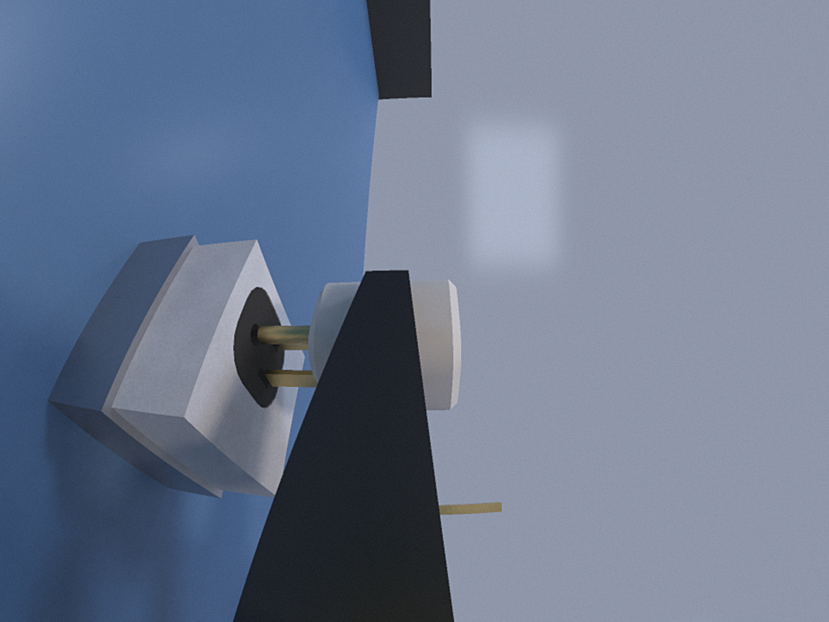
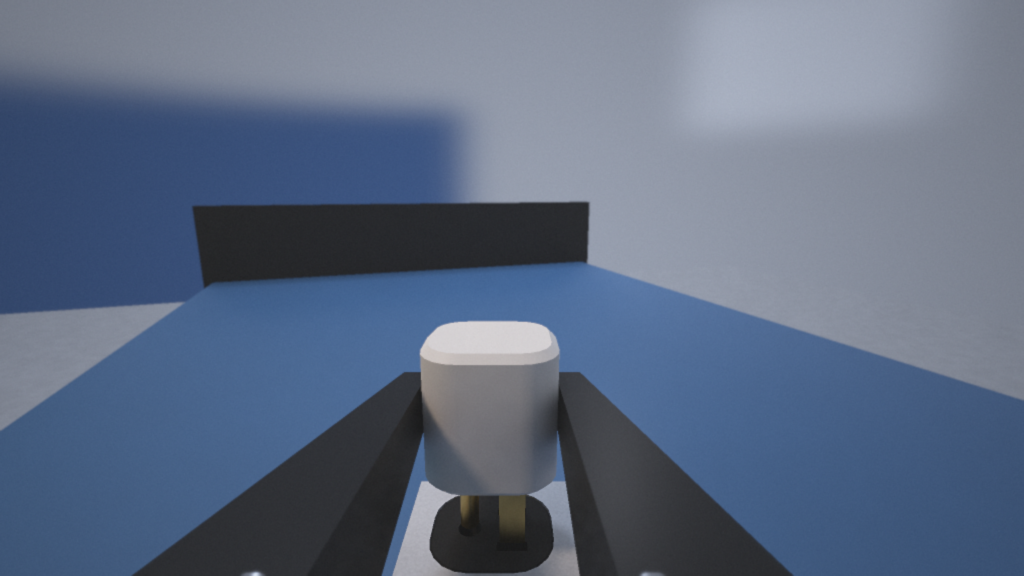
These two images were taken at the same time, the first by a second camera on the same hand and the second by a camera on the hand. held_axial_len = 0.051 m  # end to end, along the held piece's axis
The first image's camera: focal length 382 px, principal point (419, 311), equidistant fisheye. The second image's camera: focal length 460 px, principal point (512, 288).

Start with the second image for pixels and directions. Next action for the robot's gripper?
It's lined up and straight, so guide it straight in.
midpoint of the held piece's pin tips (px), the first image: (267, 348)
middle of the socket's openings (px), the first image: (262, 348)
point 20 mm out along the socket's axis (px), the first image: (331, 348)
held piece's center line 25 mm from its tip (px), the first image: (354, 348)
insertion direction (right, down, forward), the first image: [-1.00, 0.02, 0.03]
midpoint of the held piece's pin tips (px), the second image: (492, 523)
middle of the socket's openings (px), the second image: (492, 528)
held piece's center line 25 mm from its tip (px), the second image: (491, 436)
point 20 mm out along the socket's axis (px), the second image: (491, 459)
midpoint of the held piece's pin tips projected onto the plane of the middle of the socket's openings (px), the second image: (492, 528)
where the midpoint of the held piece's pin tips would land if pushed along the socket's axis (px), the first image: (262, 348)
